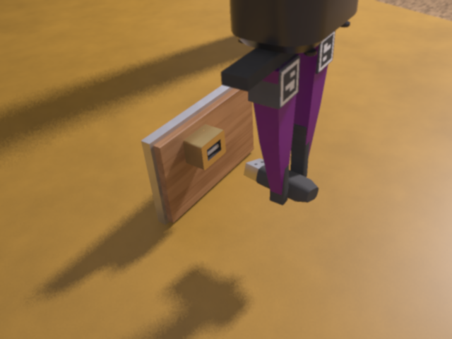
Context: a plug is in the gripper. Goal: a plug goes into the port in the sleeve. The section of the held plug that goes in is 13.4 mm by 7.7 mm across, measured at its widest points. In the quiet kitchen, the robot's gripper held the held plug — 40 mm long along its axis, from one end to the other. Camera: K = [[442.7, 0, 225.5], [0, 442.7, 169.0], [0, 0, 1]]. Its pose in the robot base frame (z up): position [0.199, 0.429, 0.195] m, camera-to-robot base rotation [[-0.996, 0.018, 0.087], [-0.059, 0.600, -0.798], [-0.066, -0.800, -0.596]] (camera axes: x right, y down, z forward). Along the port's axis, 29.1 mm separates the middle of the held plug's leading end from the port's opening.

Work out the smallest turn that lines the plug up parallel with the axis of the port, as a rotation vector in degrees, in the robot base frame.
[0, 0, 6]
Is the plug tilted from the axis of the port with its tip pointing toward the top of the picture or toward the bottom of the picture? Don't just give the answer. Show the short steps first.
Tip at (251, 166)
30 mm back along its center line: (295, 187)
If it were straight, that would be at (299, 183)
The difference has a component of 4.5 px toward the bottom of the picture
At about 1.88 px/mm, that's 4.5 / 1.88 = 2.4 mm
Its tail end leans asin(2.4 / 30) = 5° that way, so its tip points toward the top of the picture
Answer: up
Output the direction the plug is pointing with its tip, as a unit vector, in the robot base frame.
[0.79, -0.62, 0.01]
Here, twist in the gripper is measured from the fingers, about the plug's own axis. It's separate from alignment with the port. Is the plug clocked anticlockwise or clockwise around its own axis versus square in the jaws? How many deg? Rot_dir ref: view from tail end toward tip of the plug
18 degrees clockwise
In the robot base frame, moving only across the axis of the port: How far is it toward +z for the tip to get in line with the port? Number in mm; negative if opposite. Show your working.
Move toward the bottom of the picture ≈ -1.9 mm, along [0.35, 0.56, -0.75]
Move away from the viewer ≈ 2.9 mm, along [-0.40, -0.64, -0.66]
z: -1.9 × -0.75 + 2.9 × -0.66 = -0.5 mm
Answer: -0.5
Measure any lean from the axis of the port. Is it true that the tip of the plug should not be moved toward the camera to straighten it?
No
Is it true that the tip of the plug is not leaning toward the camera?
Yes
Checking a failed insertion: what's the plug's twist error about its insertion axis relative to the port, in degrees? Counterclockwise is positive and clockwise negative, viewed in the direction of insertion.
-18°
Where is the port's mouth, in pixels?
(214, 150)
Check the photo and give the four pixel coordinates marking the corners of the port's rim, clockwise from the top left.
(206, 150), (220, 138), (221, 149), (208, 161)
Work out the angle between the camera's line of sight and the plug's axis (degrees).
59
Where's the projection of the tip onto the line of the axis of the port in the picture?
(254, 164)
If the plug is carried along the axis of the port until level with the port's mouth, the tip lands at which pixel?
(210, 152)
